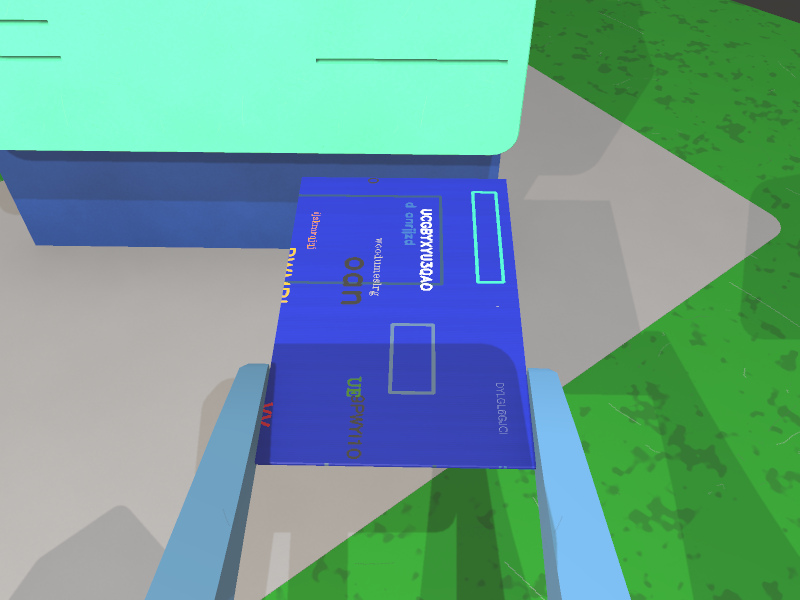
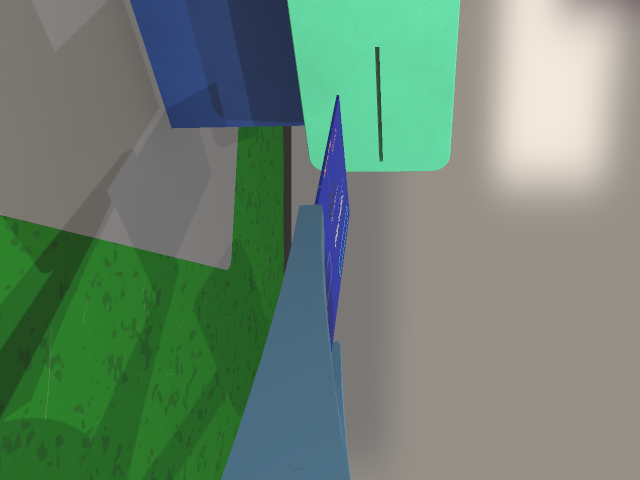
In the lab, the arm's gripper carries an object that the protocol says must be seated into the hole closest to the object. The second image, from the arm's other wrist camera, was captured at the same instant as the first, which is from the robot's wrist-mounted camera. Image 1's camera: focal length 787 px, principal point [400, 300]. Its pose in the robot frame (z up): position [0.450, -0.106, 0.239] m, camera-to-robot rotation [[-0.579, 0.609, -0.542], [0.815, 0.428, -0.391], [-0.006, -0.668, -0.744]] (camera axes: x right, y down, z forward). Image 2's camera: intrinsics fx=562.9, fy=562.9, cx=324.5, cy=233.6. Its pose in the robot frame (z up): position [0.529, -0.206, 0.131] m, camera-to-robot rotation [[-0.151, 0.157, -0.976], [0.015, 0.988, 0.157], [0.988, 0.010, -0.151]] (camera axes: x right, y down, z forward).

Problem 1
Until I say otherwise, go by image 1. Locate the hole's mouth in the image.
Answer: [411, 61]
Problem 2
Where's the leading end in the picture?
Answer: [403, 178]
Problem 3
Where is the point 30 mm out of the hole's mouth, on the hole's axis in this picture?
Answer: [409, 124]
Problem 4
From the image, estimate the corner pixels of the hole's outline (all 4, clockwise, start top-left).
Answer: [317, 58], [505, 59], [505, 65], [318, 63]
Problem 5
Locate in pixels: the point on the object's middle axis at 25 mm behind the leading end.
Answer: [401, 244]
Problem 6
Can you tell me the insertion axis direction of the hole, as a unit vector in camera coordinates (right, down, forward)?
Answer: [0.03, -0.74, 0.67]
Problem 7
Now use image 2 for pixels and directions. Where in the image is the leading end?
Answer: [343, 159]
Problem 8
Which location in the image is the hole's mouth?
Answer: [379, 108]
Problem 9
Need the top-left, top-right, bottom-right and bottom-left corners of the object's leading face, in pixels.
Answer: [336, 98], [339, 98], [349, 210], [347, 210]
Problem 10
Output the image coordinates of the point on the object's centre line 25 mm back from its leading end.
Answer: [337, 201]
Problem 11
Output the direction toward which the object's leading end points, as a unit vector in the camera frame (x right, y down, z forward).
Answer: [0.12, -0.68, 0.72]
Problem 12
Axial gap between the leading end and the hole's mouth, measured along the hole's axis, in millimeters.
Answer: 38.3 mm
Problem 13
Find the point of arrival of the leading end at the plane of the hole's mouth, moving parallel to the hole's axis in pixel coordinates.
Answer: [352, 106]
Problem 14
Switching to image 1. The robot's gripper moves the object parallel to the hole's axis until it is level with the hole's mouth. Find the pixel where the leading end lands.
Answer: [406, 96]
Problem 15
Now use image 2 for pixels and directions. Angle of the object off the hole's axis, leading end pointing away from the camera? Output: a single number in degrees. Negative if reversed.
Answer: 0
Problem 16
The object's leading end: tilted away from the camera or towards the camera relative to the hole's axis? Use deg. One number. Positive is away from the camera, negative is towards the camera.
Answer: 0
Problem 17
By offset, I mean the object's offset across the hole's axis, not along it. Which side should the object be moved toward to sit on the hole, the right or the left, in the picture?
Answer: right
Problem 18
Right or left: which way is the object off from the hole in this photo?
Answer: It's off to the left.
